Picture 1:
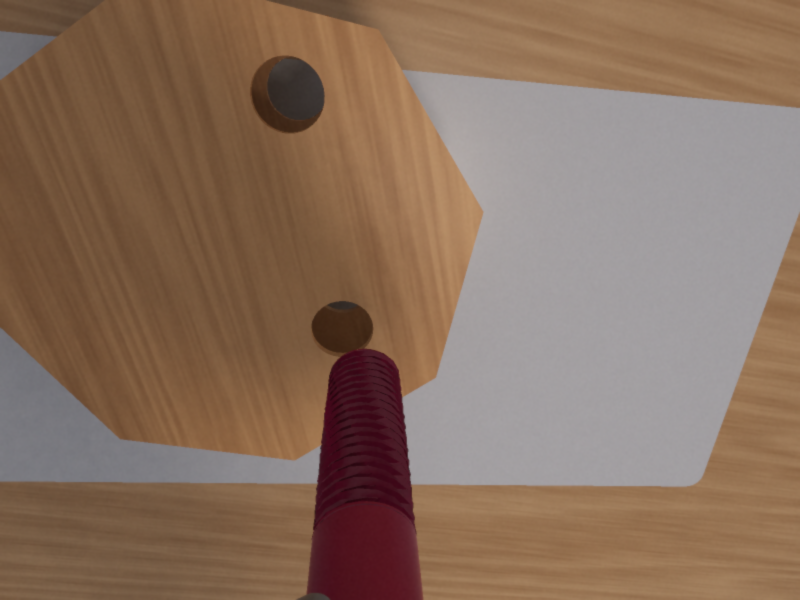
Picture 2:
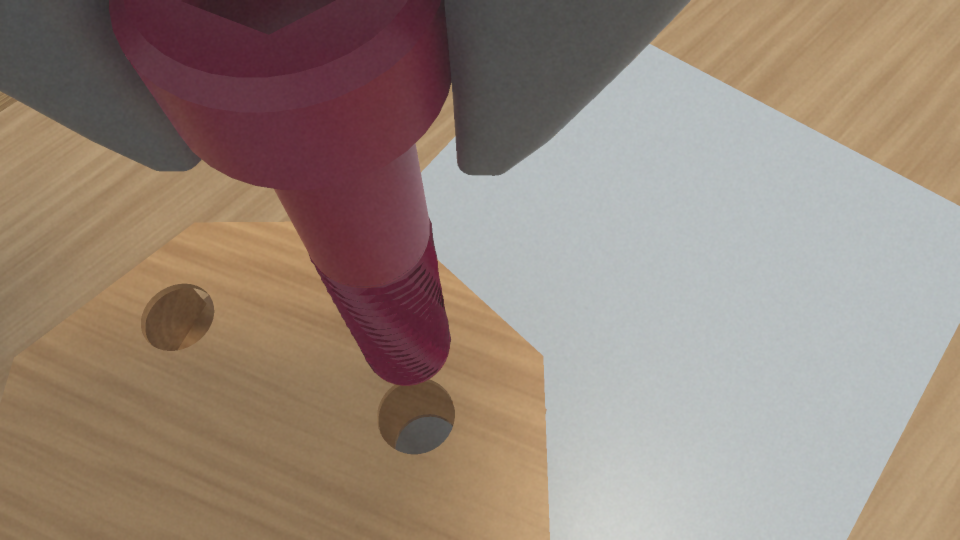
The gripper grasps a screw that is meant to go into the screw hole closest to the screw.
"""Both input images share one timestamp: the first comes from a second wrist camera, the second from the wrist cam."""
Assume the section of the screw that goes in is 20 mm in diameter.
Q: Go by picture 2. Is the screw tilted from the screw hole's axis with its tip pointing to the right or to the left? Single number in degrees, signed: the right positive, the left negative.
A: 1
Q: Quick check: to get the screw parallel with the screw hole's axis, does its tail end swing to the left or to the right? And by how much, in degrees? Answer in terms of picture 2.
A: 1 deg right
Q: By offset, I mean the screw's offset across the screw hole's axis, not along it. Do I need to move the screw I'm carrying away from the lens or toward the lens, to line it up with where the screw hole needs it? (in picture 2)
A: I need to move it toward the lens.
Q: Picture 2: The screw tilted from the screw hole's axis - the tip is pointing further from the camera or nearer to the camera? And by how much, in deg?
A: 2 deg further
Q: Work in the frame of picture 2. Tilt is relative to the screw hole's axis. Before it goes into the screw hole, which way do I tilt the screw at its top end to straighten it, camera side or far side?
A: Far side
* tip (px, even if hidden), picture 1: [364, 378]
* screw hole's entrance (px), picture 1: [342, 329]
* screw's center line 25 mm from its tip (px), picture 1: [364, 434]
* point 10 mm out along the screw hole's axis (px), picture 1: [342, 343]
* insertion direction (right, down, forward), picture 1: [-0.09, -0.39, 0.92]
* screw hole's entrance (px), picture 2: [415, 415]
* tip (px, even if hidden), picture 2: [407, 345]
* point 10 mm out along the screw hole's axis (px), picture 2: [412, 404]
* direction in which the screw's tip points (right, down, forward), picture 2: [0.02, 0.41, 0.91]
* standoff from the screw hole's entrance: 35.6 mm
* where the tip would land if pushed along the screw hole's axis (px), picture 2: [422, 391]
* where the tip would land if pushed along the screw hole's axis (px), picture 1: [360, 323]
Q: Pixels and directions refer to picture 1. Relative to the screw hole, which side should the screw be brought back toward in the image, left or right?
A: Left
